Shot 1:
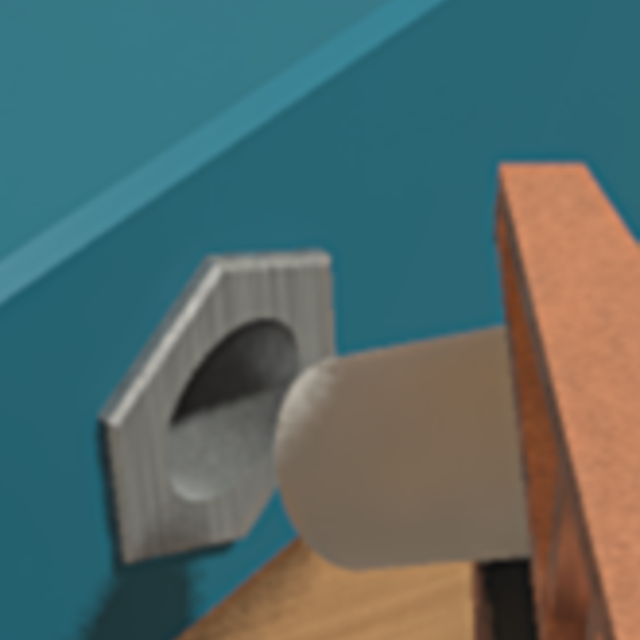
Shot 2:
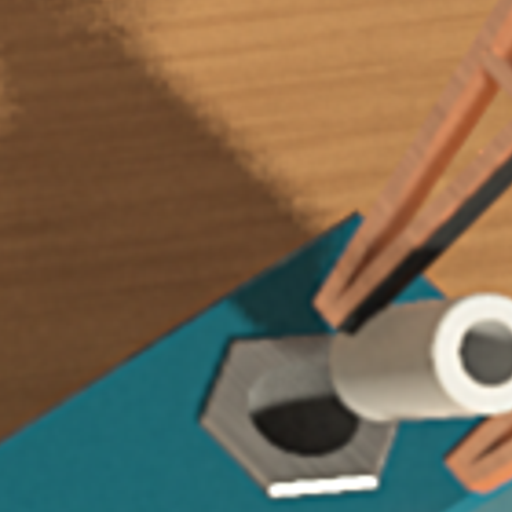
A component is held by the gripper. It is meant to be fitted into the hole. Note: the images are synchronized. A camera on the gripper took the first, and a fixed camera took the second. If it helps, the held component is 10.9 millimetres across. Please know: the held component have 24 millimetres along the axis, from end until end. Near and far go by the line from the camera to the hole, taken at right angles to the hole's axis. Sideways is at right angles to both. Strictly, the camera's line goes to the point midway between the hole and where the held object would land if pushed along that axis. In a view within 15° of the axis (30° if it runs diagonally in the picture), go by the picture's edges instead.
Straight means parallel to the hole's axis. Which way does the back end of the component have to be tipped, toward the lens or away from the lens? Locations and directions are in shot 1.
Away from the lens

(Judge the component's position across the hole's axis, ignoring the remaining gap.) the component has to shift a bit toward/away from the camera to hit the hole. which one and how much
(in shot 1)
away, 5.9 mm

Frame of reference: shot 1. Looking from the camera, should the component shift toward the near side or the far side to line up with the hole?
Far side

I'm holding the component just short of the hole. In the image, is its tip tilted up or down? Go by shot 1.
Down

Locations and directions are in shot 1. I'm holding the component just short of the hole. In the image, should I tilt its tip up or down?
Up
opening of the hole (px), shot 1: x=234, y=409
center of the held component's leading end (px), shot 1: x=352, y=463
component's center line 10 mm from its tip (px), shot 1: x=496, y=442
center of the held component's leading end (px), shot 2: x=381, y=364
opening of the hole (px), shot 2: x=304, y=409
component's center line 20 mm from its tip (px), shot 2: x=471, y=354
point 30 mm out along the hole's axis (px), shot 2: x=353, y=232
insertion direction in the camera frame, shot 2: [-0.03, 0.61, 0.79]
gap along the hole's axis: 11.6 mm
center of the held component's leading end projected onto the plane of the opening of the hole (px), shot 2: x=361, y=430
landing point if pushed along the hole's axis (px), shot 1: x=190, y=368

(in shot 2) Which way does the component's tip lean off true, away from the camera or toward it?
Away

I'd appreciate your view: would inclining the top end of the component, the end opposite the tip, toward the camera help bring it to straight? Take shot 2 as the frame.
No

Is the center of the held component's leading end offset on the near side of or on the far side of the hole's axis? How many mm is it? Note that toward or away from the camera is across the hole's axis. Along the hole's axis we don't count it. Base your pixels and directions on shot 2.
near side, 0.4 mm
